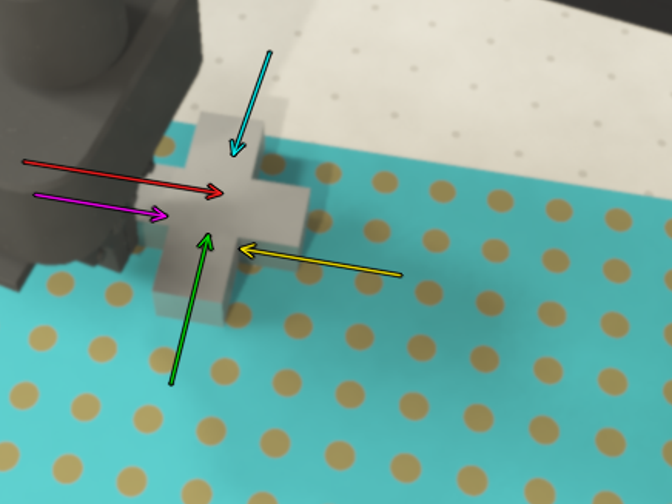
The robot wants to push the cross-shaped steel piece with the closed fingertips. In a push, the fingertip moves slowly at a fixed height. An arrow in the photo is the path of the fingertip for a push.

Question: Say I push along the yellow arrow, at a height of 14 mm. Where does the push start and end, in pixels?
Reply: From (400, 275) to (241, 248)

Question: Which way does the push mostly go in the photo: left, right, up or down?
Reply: left

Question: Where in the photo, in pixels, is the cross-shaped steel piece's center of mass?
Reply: (211, 215)

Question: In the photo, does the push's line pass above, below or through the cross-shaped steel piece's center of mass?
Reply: Below it

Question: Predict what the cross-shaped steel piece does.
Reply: It slides, and turns clockwise by about 15° (seen from above).
